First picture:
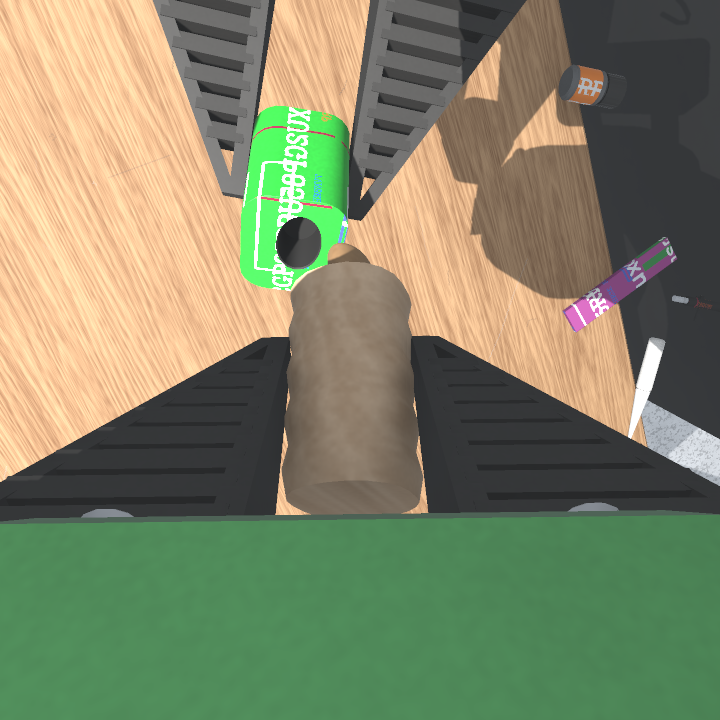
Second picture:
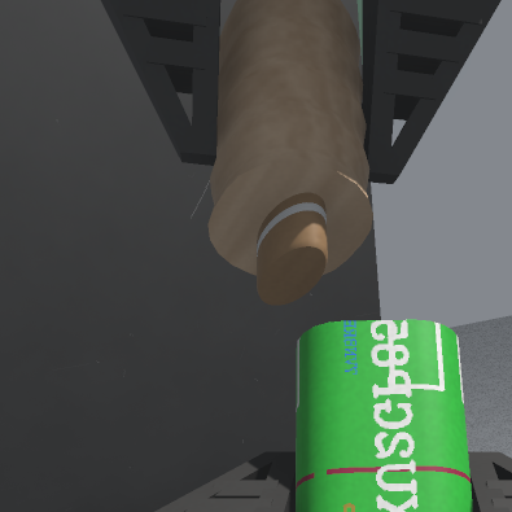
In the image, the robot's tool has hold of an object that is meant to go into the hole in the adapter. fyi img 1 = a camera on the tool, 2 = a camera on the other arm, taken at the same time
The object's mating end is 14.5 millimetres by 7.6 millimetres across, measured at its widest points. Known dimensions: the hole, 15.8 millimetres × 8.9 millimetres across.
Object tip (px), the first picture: (351, 264)
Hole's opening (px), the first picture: (298, 244)
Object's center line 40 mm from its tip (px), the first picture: (353, 463)
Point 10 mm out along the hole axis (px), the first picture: (295, 282)
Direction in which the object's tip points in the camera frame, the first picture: [-0.02, -0.88, 0.48]
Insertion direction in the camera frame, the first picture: [0.00, -0.86, 0.51]
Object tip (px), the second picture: (291, 277)
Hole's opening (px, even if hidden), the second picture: (367, 370)
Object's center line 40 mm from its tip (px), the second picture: (287, 69)
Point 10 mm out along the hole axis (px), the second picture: (365, 309)
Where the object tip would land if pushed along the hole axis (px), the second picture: (290, 342)
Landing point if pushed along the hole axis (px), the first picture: (351, 225)
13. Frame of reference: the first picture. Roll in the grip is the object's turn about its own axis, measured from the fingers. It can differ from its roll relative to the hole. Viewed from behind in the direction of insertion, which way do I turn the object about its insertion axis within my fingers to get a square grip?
Clockwise
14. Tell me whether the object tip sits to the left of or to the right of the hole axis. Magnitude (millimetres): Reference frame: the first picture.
Right, 11 mm
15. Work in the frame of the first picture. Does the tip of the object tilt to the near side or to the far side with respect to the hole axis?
Near side
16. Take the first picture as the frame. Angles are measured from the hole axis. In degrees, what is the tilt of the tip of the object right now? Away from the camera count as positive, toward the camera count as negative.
-2°
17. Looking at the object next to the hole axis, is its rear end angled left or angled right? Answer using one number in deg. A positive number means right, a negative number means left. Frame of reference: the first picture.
1
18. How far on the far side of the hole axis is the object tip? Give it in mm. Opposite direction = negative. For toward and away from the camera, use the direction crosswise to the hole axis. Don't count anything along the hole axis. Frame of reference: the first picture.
-7
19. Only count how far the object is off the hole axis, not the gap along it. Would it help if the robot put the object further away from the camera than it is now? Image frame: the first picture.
Yes
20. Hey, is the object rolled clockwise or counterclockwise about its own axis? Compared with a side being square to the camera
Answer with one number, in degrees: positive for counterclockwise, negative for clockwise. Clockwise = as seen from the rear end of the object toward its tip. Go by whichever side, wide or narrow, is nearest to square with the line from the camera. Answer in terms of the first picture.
22
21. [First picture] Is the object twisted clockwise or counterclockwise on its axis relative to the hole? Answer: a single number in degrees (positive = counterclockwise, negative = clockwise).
32
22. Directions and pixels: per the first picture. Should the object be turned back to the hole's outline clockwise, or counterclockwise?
clockwise
